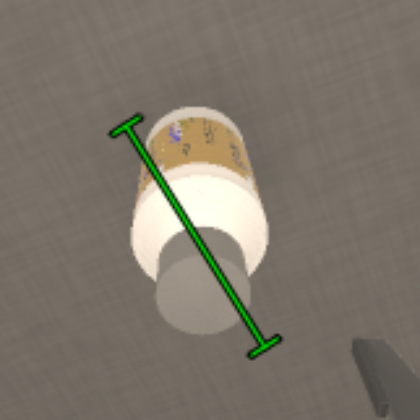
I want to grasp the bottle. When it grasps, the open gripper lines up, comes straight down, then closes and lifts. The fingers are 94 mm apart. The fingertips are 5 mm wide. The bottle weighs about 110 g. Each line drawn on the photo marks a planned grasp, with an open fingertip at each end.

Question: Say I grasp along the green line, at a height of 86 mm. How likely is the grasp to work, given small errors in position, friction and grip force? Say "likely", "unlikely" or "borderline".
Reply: likely
